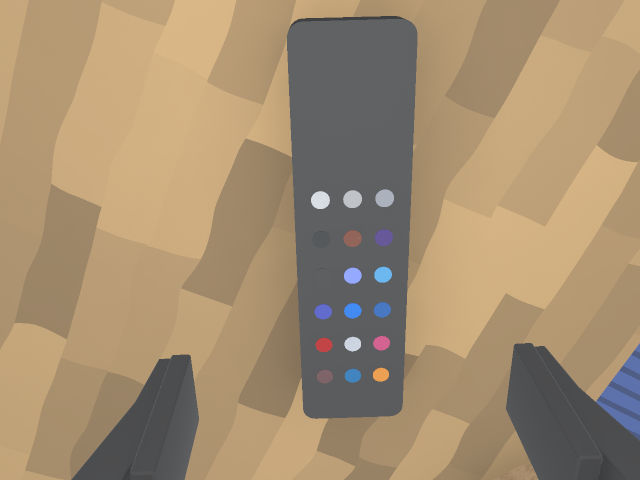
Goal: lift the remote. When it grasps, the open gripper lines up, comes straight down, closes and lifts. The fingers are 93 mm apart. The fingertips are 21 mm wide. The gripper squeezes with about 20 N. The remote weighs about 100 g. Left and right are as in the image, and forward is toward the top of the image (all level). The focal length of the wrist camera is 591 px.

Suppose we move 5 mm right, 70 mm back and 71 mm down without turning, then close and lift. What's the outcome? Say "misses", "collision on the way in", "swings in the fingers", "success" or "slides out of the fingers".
success

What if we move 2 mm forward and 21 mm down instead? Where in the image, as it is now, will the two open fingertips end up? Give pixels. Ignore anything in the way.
(206, 341) and (489, 331)

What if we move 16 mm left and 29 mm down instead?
(162, 335) and (435, 326)

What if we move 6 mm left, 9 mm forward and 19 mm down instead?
(184, 325) and (475, 316)

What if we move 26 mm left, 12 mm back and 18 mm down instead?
(128, 382) and (408, 373)

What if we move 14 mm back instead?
(199, 424) and (503, 414)

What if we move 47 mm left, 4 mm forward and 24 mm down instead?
(65, 332) and (347, 323)
